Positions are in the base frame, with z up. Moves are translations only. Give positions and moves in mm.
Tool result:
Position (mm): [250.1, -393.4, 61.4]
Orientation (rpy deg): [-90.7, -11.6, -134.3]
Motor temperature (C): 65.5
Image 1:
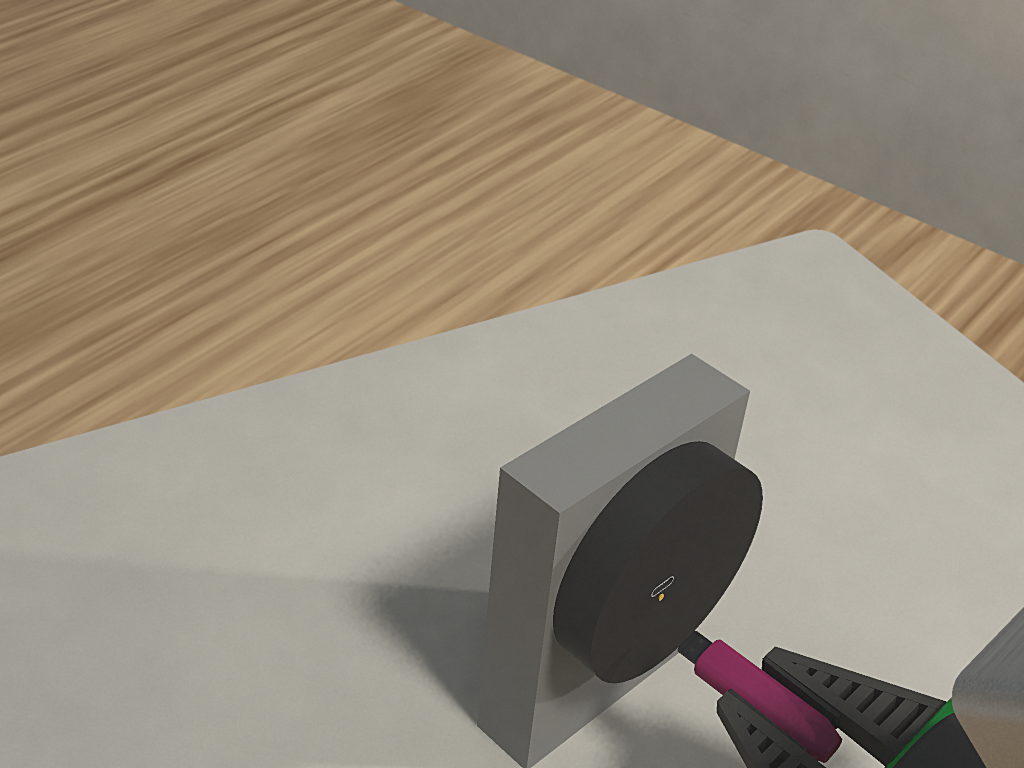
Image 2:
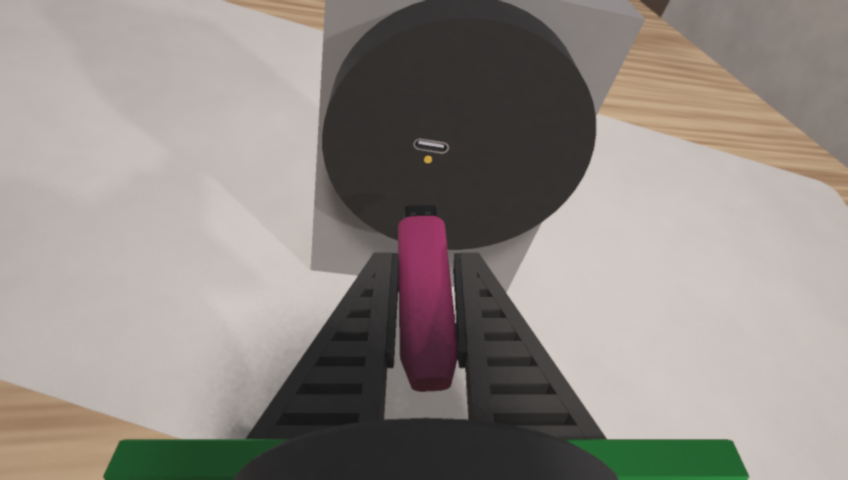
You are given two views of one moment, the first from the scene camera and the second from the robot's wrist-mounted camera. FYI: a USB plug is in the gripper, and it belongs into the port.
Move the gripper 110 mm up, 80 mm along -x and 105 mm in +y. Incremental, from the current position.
[-80.0, 105.0, 110.0]
